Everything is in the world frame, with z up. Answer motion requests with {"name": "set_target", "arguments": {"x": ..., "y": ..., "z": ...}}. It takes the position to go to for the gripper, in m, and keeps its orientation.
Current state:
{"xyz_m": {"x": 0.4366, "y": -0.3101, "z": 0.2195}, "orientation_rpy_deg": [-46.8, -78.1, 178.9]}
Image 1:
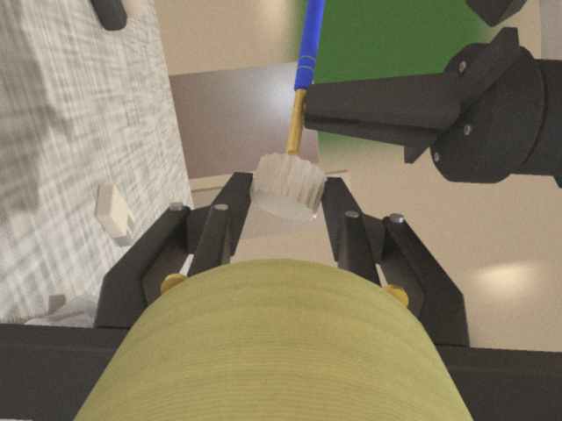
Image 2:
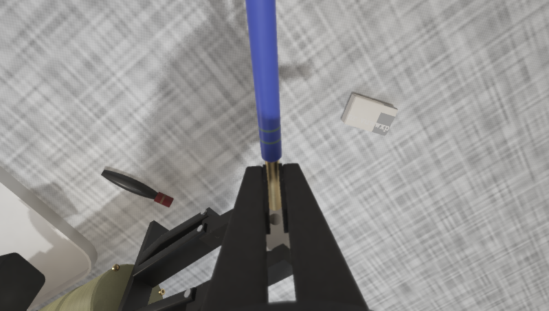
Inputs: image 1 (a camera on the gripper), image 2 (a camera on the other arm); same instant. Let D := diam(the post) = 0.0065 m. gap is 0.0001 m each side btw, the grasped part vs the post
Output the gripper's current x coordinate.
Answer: 0.4366 m
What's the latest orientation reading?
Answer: [-46.8, -78.1, 178.9]
